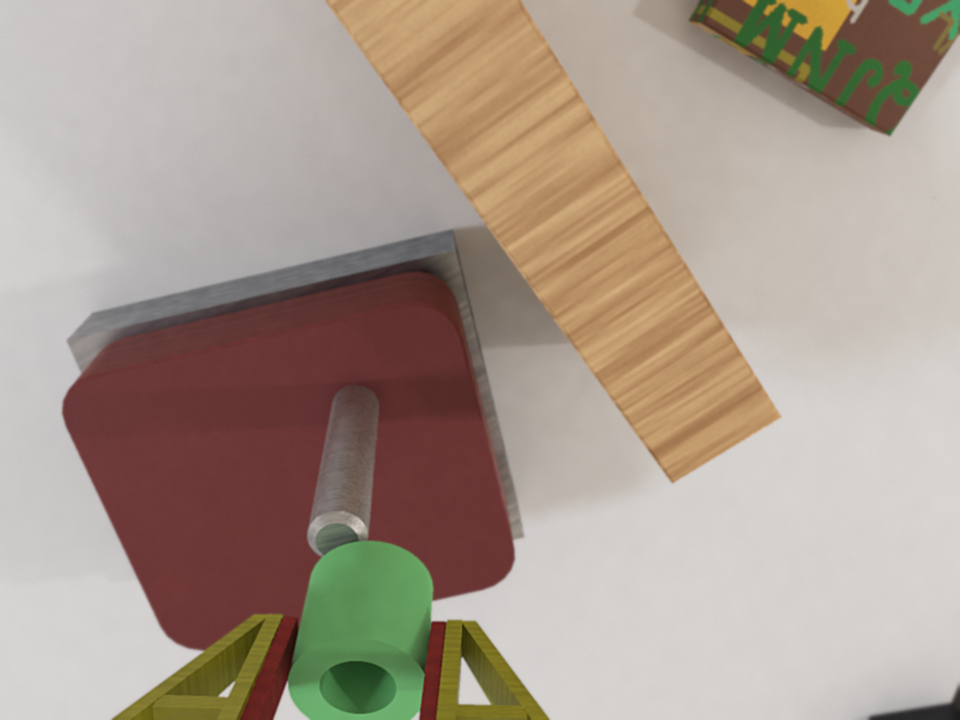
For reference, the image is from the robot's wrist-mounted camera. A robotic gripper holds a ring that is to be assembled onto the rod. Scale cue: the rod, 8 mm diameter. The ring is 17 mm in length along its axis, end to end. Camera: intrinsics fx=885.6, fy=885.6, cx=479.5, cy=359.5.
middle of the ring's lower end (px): (371, 586)
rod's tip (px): (337, 541)
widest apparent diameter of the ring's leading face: 122 px
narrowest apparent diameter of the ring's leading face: 91 px
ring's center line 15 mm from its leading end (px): (359, 676)
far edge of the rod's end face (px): (335, 558)
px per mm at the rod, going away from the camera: 6.3
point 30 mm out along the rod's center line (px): (313, 716)
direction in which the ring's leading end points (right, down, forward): [-0.01, -0.49, 0.87]
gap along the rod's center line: 1 mm
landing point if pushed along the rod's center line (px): (372, 581)
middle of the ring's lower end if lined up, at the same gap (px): (336, 545)
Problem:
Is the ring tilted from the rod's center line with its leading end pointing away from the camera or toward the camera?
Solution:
toward
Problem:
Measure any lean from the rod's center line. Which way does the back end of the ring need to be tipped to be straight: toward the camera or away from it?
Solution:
The back end needs to be tipped toward the camera.
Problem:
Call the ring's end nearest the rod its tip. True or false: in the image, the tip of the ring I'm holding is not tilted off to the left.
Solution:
True
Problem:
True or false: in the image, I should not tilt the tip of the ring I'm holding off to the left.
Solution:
False
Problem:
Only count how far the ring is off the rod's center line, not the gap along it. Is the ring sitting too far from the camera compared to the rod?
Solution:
Yes
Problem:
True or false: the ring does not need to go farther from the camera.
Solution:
True
